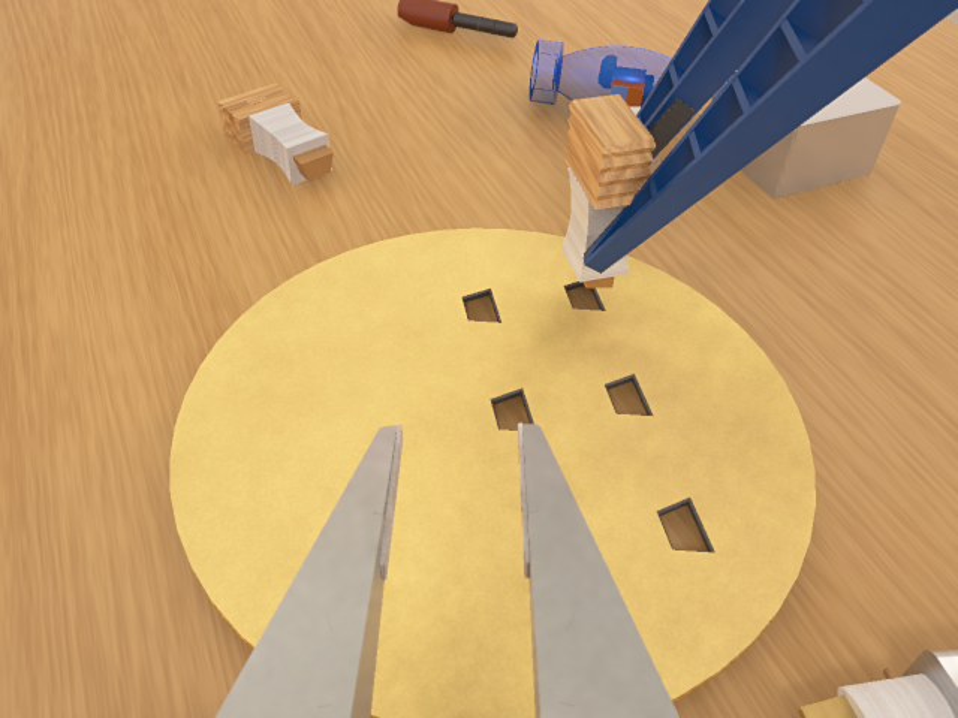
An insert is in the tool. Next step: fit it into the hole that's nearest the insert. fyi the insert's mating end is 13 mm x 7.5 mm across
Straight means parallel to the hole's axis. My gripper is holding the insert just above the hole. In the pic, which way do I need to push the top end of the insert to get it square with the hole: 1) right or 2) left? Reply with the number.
1
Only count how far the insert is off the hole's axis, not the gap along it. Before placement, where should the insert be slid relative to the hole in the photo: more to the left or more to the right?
It should be slid more to the left.
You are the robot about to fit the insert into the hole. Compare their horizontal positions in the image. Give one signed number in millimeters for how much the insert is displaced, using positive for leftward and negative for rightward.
-1.8 mm
